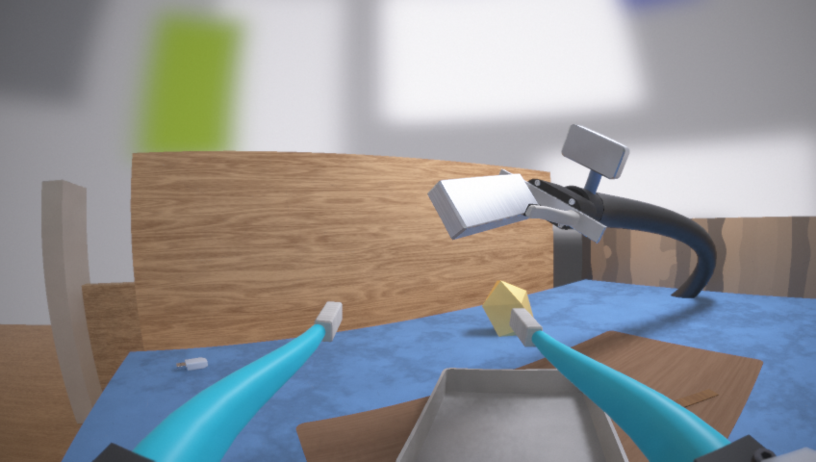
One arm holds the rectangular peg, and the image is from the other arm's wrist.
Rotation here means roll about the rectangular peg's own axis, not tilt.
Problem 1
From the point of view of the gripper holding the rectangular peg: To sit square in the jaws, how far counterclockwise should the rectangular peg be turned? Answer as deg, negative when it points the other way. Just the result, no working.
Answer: -30
